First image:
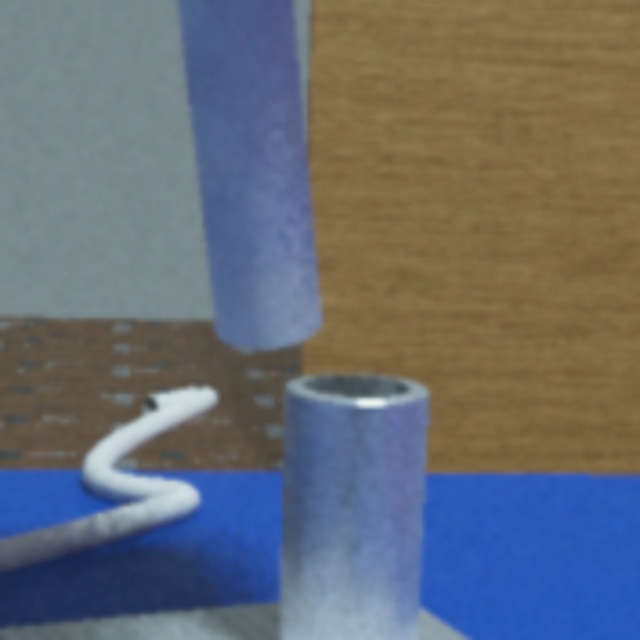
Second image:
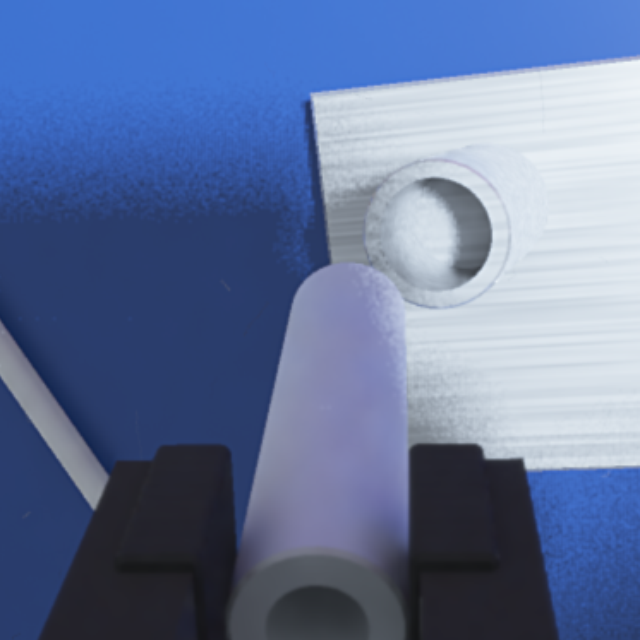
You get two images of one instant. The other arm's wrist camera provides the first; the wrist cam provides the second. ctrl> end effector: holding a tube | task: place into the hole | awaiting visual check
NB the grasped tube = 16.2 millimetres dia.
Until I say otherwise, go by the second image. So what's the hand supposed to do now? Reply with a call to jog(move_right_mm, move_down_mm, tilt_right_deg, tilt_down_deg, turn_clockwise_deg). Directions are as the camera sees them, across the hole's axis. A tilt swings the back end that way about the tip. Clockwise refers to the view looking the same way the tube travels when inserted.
jog(10.9, -11.1, -13, -10, 0)

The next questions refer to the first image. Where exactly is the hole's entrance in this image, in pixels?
[357, 386]

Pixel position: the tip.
[268, 325]

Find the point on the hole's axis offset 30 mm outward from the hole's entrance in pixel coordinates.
[364, 184]

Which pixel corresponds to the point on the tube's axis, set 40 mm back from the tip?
[242, 67]

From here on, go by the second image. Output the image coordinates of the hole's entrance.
[435, 234]

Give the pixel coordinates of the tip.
[348, 316]

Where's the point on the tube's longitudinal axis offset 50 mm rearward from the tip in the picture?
[331, 486]

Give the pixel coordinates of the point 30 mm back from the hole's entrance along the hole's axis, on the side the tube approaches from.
[383, 264]

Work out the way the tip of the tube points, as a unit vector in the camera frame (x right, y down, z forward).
[0.01, -0.36, 0.93]

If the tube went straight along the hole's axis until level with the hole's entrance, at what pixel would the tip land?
[362, 307]

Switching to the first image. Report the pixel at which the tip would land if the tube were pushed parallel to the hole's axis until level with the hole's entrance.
[267, 374]

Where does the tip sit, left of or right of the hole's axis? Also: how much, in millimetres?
Left, 13.7 mm

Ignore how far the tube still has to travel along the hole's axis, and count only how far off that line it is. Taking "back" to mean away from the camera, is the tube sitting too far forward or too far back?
too far back

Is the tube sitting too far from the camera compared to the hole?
Yes

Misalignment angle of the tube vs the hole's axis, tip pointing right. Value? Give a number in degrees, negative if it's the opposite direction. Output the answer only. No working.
6

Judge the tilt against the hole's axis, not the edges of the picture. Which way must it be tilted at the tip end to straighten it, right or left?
left
